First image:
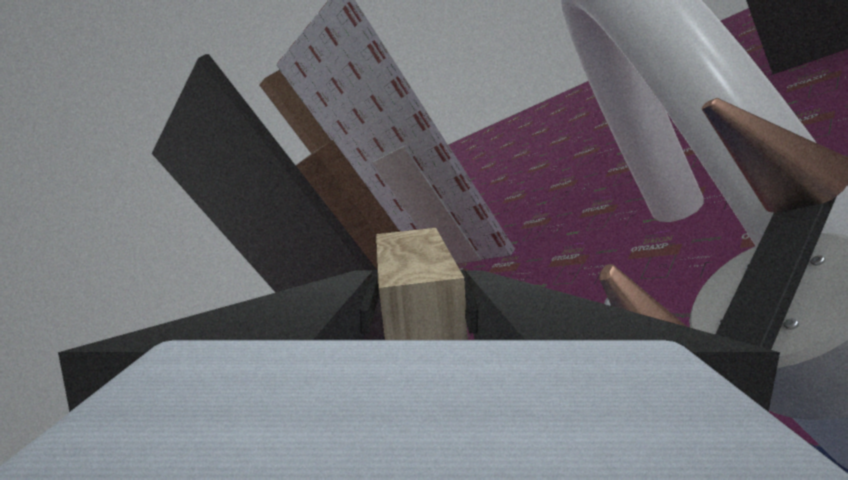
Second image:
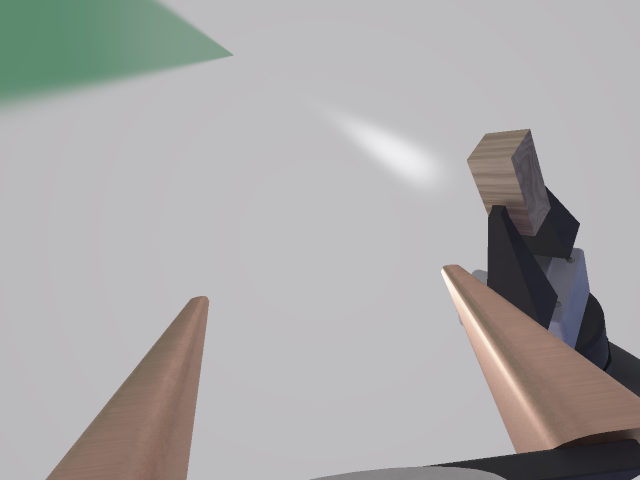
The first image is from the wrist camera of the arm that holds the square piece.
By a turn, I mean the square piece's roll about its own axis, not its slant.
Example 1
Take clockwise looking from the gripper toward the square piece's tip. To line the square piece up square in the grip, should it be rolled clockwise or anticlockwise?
Clockwise
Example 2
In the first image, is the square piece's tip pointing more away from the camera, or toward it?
Away
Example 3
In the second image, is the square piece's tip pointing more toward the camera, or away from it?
Toward
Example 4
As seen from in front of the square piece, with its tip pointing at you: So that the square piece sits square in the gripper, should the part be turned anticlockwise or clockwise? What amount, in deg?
Anticlockwise, 5 deg
